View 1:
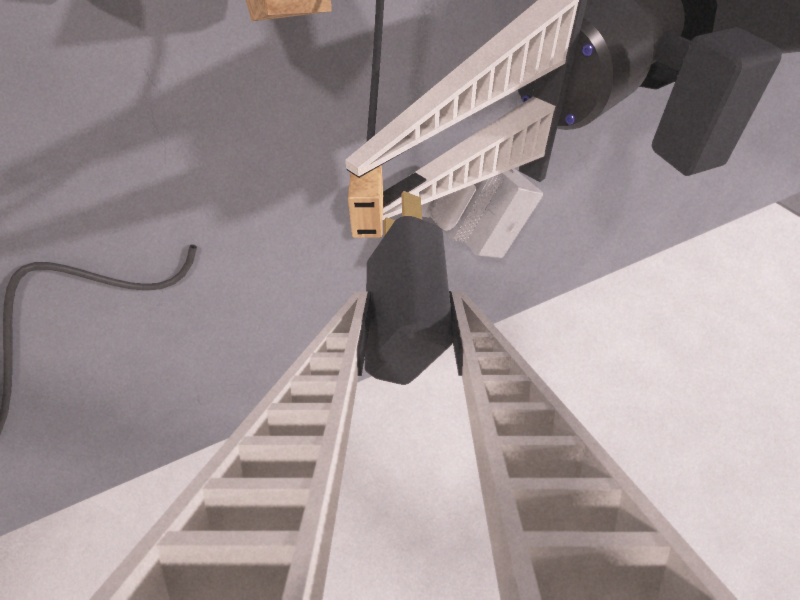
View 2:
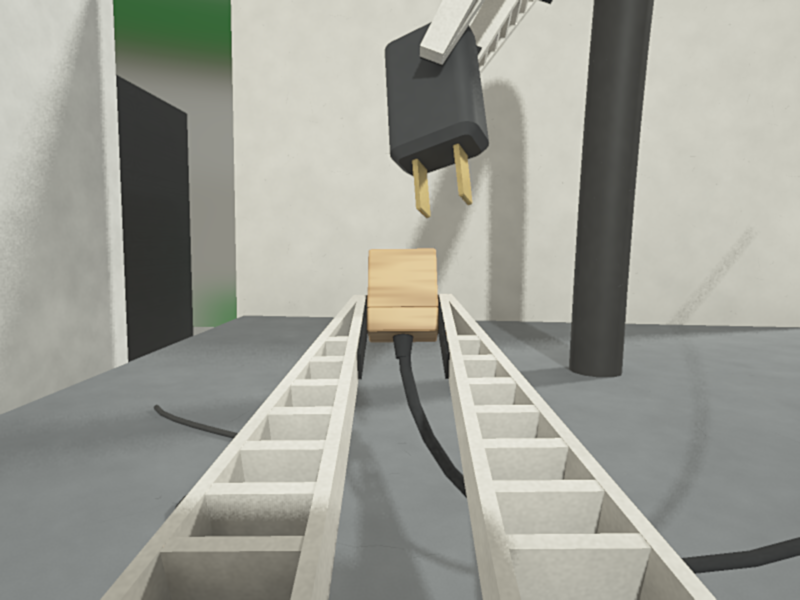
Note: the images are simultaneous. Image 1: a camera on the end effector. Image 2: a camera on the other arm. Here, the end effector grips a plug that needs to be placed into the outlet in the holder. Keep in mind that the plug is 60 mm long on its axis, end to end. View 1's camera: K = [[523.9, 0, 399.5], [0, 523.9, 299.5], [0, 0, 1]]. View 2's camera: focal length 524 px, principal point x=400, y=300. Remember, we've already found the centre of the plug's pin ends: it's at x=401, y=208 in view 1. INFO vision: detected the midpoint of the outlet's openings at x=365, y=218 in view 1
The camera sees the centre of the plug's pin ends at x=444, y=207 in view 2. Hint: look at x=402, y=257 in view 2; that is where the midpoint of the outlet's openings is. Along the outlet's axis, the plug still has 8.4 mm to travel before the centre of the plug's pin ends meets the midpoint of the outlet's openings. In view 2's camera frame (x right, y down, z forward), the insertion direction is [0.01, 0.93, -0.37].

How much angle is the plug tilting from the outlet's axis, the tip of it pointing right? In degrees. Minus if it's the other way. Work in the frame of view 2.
2.4
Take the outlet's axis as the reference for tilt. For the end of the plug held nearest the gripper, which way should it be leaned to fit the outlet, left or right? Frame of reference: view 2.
right
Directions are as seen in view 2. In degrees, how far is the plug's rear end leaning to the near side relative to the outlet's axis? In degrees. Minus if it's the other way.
1.2
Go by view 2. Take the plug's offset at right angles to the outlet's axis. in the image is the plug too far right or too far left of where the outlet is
too far right
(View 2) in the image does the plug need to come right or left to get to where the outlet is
left
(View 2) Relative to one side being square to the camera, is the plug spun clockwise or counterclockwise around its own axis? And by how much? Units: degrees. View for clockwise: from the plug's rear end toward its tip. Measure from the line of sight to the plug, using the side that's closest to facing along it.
21.7 degrees clockwise
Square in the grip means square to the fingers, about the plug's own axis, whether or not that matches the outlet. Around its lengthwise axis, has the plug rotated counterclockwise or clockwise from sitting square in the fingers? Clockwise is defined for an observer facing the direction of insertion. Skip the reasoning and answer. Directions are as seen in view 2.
Clockwise
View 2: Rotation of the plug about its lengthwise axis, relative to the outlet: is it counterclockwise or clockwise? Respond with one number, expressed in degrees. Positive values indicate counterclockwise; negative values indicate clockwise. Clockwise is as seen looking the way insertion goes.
-28.4
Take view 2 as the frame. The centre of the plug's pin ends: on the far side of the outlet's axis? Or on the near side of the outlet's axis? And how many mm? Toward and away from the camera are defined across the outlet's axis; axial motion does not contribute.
12.7 mm to the near side
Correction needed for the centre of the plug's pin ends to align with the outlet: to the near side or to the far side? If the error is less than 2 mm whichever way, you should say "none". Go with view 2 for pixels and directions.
Far side
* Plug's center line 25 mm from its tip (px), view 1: x=404, y=264
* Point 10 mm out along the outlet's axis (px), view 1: x=364, y=237
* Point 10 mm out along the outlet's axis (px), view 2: x=401, y=226
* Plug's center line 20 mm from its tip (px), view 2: x=438, y=146
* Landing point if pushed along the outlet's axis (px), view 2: x=445, y=234
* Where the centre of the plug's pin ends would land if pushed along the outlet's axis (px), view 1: x=401, y=192
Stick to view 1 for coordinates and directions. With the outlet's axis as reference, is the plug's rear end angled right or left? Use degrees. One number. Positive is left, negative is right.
-1.2
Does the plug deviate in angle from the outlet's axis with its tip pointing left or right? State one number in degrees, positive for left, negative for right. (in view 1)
1.2
